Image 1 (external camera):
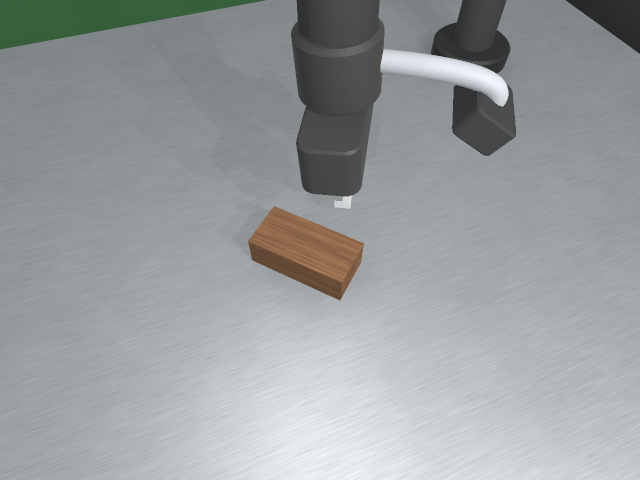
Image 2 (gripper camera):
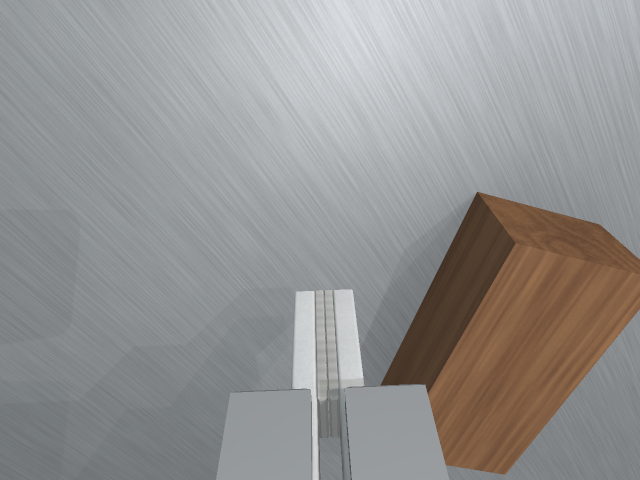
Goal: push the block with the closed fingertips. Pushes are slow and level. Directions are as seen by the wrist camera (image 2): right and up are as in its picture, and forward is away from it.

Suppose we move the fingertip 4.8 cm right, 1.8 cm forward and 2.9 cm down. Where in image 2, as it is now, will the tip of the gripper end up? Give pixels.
[480, 394]

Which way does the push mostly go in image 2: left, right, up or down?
right

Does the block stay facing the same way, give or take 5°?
No

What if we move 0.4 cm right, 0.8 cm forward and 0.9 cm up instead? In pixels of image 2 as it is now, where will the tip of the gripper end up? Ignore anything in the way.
[337, 272]

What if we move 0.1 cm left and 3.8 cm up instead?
[322, 165]
